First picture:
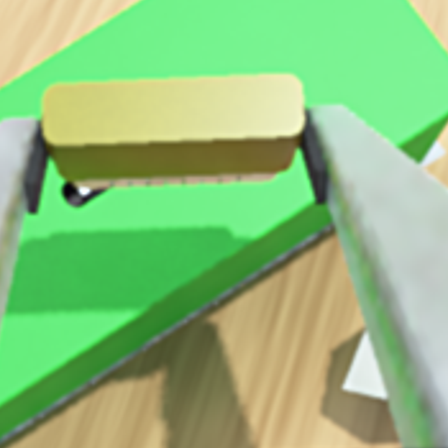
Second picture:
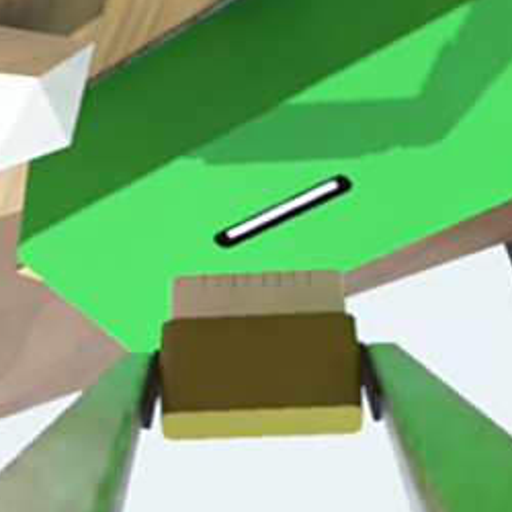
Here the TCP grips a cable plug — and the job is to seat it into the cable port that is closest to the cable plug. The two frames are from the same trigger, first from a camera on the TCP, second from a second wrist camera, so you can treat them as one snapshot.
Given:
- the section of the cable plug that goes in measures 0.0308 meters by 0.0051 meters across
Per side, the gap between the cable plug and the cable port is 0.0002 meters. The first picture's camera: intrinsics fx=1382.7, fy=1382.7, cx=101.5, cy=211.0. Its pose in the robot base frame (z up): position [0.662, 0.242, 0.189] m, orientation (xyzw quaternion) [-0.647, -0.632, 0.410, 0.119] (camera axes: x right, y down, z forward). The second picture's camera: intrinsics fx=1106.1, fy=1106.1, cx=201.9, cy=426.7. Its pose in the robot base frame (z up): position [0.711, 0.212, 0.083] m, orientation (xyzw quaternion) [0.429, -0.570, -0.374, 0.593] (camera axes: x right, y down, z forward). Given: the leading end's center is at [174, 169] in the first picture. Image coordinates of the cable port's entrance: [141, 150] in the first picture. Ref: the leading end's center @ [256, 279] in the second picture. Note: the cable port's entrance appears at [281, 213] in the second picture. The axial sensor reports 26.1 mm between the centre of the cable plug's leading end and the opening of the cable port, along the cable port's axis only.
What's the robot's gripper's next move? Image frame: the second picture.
Roll the cable plug 31.3° anticlockwise, as seen from its rear end. Move the cable plug 5.2 mm to the right and 10.3 mm away from the viewer. Then push it straight in.
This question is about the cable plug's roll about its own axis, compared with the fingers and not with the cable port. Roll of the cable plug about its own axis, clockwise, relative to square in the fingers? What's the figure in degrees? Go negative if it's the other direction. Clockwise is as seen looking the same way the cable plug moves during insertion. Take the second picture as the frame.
0.0
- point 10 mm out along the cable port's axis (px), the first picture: [139, 134]
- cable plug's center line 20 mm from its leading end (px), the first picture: [173, 132]
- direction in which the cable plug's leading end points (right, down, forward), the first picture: [0.06, 0.22, 0.97]
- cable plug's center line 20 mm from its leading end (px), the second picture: [259, 369]
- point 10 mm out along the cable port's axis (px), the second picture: [283, 250]
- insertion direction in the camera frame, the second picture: [0.00, -0.83, 0.55]
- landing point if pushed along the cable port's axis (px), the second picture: [252, 176]
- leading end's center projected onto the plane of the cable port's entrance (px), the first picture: [176, 208]
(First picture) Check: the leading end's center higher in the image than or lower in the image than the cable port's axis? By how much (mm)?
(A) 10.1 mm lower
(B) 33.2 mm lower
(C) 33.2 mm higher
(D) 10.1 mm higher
A
